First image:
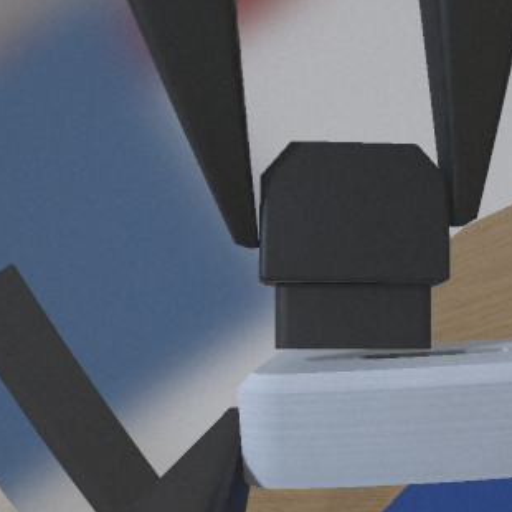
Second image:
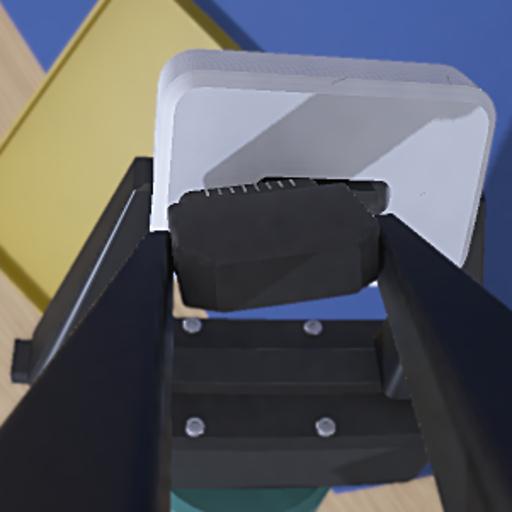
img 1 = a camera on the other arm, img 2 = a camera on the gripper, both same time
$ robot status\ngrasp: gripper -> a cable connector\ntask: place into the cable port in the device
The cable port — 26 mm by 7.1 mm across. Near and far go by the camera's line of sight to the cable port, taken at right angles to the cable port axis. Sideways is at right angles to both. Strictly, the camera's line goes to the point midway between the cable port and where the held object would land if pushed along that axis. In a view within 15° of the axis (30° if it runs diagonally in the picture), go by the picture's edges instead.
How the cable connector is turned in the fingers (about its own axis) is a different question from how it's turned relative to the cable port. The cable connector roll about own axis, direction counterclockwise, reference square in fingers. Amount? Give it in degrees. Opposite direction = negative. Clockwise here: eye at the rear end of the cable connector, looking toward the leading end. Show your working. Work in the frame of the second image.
Across its leading end, its midline runs from (178, 209) to (317, 192)
Square in the fingers, that would run from (178, 209) to (317, 193)
So it's rolled about 1° counterclockwise
Answer: +1
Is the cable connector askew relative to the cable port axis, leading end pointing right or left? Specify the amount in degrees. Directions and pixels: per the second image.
left, 5°
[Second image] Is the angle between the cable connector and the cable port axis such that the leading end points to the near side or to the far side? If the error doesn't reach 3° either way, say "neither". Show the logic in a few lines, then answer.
If it were straight, the cable connector would be seen about 26° from end-on
It's seen about 22° from end-on
Its rear end leans 26 - 22 = 4° to the near side, so its leading end points to the far side
Answer: far side
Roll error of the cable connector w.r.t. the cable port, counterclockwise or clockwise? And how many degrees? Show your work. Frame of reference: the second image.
Across its leading end, its midline runs from (178, 209) to (317, 192)
Matched to the cable port, that would run from (178, 199) to (317, 202)
So it's rolled about 9° counterclockwise
Answer: counterclockwise, 9°
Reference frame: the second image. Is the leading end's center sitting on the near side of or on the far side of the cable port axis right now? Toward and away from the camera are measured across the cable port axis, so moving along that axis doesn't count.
near side
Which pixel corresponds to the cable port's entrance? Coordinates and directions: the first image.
(438, 353)
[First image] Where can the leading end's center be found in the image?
(353, 349)
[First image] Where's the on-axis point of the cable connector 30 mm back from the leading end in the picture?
(352, 170)
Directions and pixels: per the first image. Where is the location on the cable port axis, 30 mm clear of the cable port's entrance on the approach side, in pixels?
(428, 172)
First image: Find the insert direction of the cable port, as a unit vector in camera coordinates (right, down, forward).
[0.05, 1.00, -0.03]
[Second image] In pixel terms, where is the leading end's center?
(249, 201)
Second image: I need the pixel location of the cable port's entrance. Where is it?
(323, 196)
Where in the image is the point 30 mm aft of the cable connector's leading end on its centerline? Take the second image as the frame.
(284, 269)
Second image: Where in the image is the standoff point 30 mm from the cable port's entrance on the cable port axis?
(361, 278)
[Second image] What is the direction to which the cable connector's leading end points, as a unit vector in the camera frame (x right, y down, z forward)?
[-0.11, -0.20, 0.97]
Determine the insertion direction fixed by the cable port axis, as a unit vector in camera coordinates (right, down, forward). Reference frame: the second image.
[-0.06, -0.30, 0.95]
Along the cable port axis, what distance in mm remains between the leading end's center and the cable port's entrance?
1.5 mm
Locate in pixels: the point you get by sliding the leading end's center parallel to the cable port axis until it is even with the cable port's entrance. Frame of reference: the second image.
(248, 198)
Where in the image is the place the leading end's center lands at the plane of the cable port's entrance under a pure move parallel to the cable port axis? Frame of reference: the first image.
(353, 358)
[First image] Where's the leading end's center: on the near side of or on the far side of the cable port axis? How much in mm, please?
near side, 0.9 mm
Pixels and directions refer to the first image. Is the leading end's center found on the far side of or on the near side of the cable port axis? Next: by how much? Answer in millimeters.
near side, 0.9 mm
